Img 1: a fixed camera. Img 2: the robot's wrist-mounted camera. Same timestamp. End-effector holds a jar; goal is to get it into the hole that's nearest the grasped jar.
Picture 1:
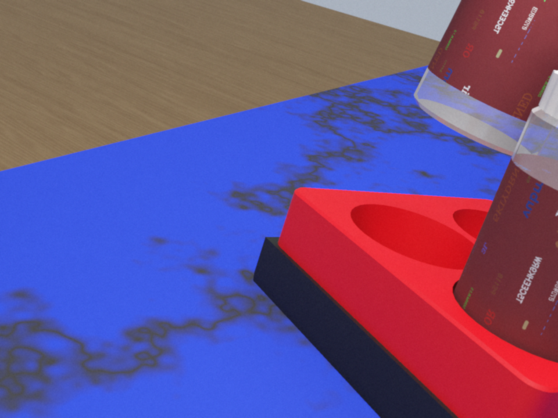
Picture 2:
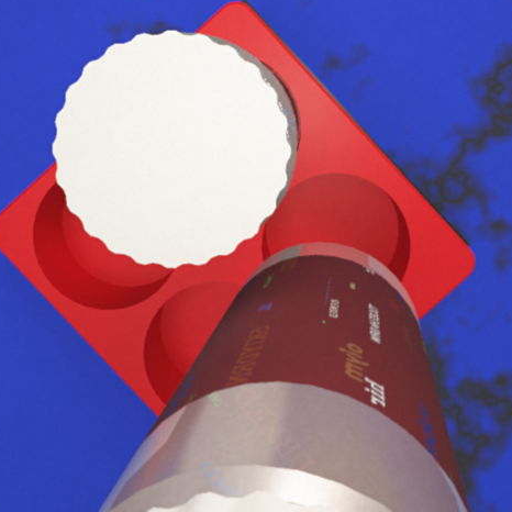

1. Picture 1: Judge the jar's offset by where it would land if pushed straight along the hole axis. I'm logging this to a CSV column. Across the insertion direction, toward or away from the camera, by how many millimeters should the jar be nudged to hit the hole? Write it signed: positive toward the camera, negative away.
12.4
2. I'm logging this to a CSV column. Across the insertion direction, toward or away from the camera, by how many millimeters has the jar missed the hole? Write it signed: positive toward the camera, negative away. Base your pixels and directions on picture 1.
-12.4
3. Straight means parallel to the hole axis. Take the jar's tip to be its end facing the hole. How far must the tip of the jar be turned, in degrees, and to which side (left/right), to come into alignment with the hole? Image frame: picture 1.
7 degrees, right
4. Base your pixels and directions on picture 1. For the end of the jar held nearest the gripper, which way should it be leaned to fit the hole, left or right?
left
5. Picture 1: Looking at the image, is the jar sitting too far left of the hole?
No
